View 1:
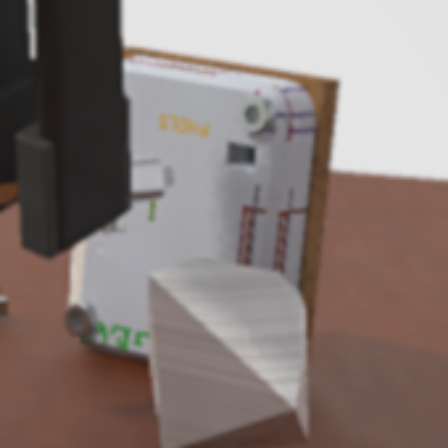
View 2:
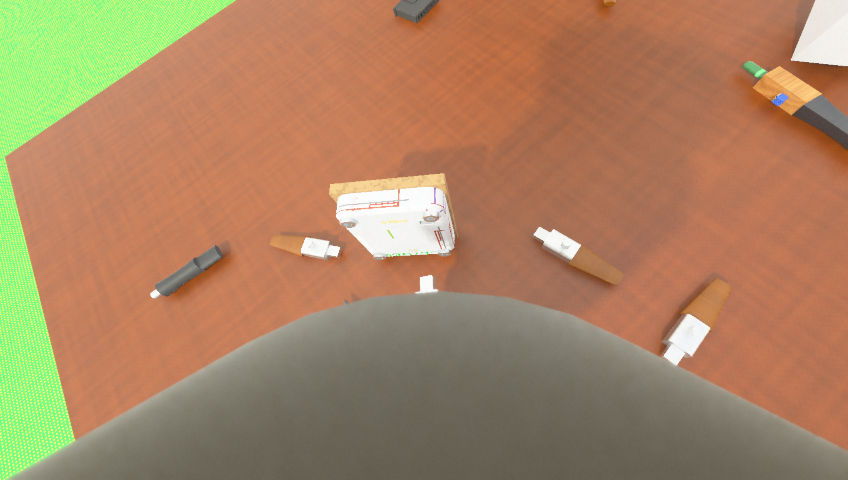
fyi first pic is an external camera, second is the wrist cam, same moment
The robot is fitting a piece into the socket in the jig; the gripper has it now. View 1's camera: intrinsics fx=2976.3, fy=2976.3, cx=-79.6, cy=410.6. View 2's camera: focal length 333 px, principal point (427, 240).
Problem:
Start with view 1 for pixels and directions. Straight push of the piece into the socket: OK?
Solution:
Not yet. Tilt the piece's rear end 2 degrees further from the camera, pivoting on its tip. Twist it 18 degrees clockwise, as seen from its rear end. Shift the piece 0.003 m toward the top of the picture and 0.001 m nearer to the camera. Then slide it straight in.

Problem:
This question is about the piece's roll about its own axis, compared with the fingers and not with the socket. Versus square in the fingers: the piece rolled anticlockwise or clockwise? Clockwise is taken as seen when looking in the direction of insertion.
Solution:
Anticlockwise

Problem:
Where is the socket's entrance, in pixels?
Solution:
(240, 155)

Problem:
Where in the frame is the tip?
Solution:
(160, 178)

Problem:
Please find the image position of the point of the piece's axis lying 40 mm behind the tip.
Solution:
(16, 192)

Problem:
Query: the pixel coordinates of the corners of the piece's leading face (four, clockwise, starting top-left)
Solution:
(146, 171), (172, 166), (175, 185), (149, 190)

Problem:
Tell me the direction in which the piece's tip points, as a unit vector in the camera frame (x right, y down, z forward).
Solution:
[0.64, -0.12, 0.76]

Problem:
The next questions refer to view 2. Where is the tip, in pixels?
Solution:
(427, 277)

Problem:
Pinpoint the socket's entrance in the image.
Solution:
(426, 222)

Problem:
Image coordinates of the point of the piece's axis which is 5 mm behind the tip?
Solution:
(428, 289)

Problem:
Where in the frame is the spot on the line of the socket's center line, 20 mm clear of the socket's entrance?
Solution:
(426, 268)

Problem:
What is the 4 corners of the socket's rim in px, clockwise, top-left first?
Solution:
(419, 221), (432, 220), (434, 224), (420, 225)

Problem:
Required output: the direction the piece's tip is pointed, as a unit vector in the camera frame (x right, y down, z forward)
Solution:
[-0.04, -0.92, 0.38]

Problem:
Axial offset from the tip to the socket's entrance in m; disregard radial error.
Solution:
0.023 m

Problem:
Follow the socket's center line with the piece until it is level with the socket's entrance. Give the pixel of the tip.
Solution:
(427, 225)

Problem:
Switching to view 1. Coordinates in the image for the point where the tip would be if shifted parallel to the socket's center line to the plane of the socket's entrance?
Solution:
(239, 171)
